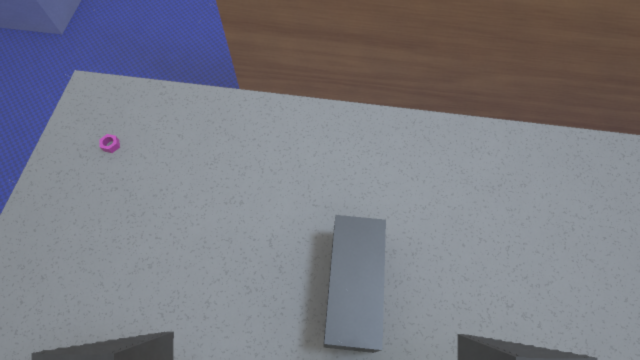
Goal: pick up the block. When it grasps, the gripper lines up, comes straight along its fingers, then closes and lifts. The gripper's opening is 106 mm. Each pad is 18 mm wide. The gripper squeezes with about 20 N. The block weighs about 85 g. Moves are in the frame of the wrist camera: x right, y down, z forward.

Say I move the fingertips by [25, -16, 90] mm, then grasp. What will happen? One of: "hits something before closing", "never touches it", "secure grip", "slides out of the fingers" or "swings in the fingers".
never touches it

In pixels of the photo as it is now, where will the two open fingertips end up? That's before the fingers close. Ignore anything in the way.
[270, 262] and [447, 264]

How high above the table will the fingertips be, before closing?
42 mm

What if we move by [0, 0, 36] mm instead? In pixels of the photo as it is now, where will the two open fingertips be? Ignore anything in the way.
[201, 322] and [430, 324]

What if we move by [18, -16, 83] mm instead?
[256, 264] and [438, 266]

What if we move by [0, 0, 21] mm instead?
[191, 333] and [440, 335]

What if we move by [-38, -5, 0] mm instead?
[71, 342] and [355, 345]
